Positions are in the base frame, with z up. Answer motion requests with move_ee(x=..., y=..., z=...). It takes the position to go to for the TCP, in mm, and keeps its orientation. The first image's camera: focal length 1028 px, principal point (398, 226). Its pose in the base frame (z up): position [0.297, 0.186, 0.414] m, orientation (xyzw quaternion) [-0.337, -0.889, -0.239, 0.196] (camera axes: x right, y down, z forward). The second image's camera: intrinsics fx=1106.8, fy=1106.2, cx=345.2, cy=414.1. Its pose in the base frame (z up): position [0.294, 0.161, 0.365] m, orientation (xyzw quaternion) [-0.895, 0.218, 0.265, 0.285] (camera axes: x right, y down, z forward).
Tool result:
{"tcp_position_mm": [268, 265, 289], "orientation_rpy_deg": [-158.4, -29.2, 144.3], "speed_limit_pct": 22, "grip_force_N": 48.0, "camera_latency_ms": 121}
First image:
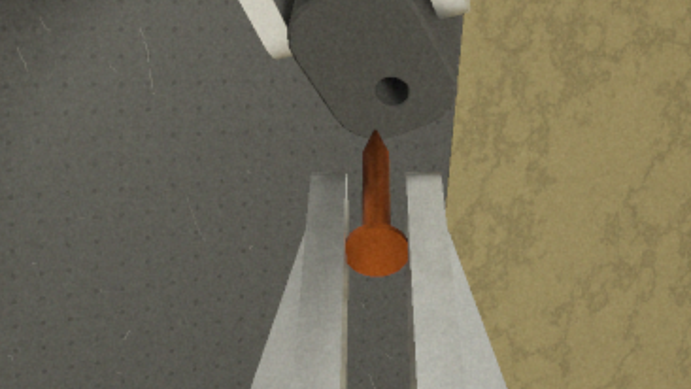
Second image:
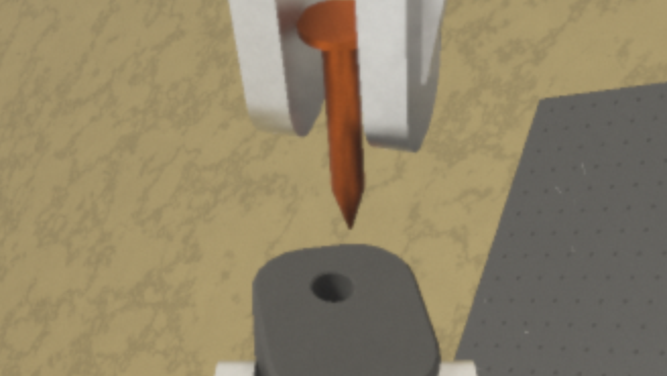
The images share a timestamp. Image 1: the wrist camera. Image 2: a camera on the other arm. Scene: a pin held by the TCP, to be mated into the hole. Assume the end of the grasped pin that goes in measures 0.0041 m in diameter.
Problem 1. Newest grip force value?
48.0 N
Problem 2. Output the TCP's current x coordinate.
268 mm
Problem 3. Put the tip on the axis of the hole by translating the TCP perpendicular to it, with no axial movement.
move_ee(x=267, y=266, z=290)
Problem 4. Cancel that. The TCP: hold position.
move_ee(x=268, y=265, z=289)
